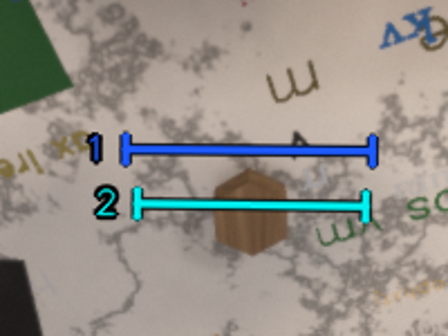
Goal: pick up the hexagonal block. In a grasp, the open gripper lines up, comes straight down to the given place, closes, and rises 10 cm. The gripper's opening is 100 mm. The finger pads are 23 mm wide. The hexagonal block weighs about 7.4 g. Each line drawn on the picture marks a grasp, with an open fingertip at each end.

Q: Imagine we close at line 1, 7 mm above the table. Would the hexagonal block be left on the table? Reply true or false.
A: true
